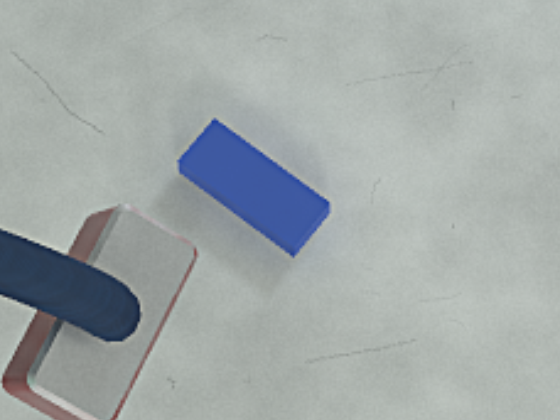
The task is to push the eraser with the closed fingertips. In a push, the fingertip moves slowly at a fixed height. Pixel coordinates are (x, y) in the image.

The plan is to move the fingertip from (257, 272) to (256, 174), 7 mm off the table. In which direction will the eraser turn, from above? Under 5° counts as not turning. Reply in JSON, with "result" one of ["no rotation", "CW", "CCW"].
{"result": "CCW"}
